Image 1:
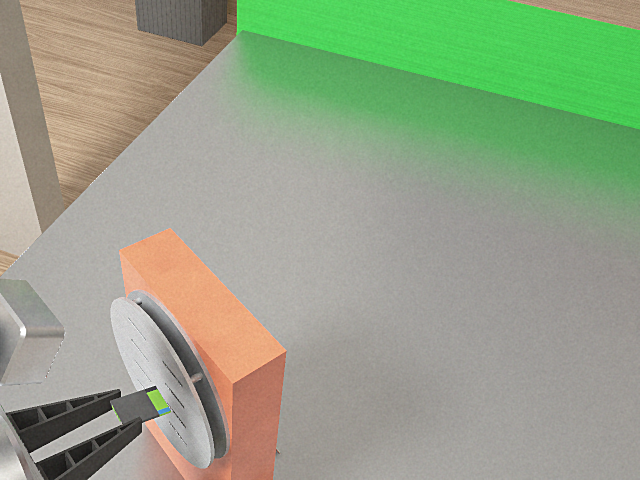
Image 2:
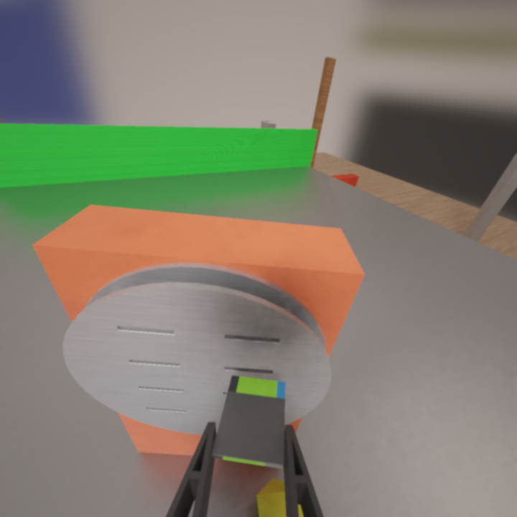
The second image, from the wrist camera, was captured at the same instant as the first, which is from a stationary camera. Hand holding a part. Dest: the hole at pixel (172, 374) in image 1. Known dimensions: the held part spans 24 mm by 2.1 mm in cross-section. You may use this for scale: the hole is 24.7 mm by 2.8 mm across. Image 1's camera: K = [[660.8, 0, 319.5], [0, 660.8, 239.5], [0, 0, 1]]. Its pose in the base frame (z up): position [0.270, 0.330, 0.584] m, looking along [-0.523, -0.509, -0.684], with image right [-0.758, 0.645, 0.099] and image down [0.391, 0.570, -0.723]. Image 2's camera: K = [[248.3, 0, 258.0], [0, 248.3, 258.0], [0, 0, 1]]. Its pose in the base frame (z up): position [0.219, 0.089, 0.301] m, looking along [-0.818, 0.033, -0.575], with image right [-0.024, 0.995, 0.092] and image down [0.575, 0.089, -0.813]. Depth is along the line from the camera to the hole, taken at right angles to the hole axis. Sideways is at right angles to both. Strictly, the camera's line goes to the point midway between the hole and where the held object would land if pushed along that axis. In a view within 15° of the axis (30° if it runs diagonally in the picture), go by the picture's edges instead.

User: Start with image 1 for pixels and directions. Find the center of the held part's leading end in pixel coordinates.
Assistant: [163, 398]
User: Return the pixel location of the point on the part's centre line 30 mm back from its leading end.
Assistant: [119, 413]
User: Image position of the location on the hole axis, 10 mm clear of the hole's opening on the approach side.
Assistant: [159, 381]
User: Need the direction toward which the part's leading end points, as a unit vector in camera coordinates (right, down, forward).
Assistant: [0.79, -0.18, 0.58]
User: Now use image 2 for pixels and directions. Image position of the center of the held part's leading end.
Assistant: [258, 380]
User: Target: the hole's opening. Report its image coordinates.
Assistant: [252, 338]
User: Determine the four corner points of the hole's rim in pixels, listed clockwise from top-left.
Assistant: [225, 334], [280, 339], [279, 342], [224, 338]
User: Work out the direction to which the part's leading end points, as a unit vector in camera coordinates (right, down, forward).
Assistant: [0.11, -0.40, 0.91]
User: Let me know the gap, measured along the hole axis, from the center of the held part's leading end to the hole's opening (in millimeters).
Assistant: 10.7 mm
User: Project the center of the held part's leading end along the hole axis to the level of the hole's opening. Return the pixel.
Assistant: [258, 358]
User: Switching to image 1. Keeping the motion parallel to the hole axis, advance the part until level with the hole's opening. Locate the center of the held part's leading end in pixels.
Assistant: [177, 390]
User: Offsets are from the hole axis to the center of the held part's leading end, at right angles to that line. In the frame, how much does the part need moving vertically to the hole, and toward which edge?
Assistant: 11.2 mm, toward the top edge
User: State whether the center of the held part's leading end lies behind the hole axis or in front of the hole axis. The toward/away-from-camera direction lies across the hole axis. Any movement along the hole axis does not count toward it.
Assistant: behind
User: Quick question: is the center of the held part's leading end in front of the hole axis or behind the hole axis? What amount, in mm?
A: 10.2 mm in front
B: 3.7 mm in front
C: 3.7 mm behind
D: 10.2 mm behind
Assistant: D
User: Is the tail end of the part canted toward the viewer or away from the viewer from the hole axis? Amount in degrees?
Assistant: toward, 6°
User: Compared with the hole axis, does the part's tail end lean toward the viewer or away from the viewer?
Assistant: toward
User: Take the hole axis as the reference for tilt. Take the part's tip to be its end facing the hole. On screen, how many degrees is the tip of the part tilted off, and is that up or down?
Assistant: 11°, down
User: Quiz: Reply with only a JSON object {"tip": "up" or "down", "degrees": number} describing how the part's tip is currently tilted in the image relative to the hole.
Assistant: {"tip": "down", "degrees": 11}
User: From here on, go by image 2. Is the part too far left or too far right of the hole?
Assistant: right
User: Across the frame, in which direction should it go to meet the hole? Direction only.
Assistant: left
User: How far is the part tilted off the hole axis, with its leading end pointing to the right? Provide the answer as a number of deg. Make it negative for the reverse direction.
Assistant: +6
